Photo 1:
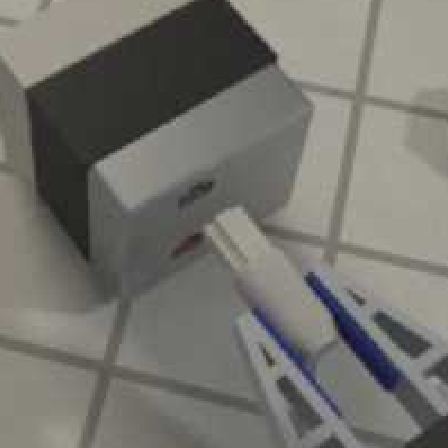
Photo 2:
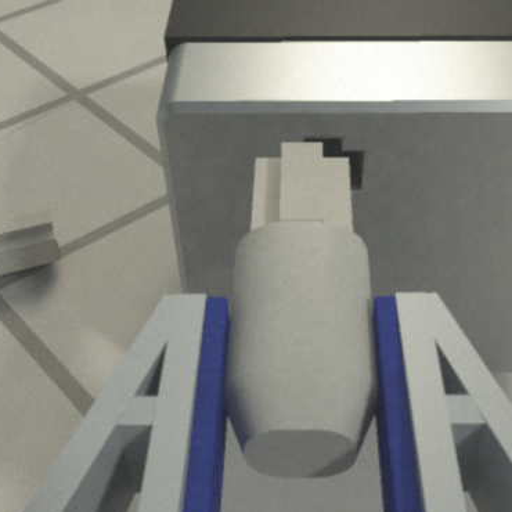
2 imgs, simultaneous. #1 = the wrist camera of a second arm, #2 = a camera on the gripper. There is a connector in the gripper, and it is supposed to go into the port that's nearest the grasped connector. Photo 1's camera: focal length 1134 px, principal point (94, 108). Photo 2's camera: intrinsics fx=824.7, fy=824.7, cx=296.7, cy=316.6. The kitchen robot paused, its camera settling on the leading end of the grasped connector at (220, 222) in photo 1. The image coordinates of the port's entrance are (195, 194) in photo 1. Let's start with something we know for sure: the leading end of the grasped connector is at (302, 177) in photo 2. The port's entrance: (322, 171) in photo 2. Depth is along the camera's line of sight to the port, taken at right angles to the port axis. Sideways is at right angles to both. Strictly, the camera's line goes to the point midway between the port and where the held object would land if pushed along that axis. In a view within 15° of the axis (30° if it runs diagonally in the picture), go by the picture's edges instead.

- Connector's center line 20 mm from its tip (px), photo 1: (266, 281)
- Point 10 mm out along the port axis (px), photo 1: (217, 221)
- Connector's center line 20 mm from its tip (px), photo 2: (301, 287)
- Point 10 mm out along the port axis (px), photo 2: (323, 213)
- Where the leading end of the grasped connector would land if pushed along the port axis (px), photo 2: (302, 116)
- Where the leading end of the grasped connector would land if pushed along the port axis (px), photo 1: (188, 182)
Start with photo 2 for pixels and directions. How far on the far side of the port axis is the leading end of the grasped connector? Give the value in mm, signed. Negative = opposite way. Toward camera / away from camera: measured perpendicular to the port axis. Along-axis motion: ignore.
-9.3
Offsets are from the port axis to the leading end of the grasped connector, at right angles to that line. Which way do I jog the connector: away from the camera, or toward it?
away
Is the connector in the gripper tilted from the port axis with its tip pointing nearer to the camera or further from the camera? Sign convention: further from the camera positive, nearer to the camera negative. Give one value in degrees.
-0.9
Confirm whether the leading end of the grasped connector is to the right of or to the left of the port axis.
Left
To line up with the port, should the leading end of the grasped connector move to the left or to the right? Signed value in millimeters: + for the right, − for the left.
2.8
